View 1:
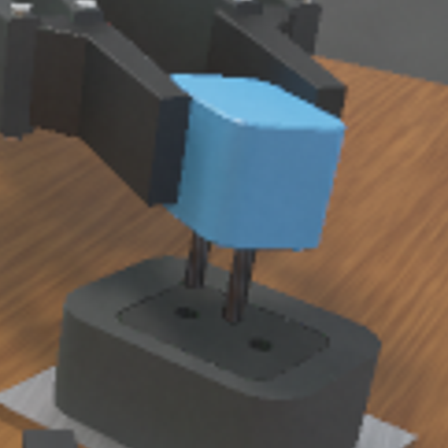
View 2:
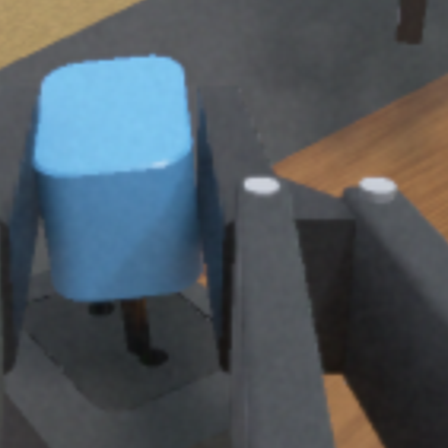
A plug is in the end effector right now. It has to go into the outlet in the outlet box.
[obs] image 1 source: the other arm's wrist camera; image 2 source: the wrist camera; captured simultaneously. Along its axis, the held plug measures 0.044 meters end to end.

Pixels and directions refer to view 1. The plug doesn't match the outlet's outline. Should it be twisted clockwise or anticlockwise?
anticlockwise
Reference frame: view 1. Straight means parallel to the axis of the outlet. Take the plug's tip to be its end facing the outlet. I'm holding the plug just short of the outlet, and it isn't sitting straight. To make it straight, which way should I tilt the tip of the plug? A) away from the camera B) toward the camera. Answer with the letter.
A
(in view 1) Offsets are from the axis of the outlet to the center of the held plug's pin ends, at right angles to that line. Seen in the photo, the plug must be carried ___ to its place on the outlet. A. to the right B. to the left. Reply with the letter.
A
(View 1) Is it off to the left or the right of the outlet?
left
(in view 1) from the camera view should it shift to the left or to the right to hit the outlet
to the right
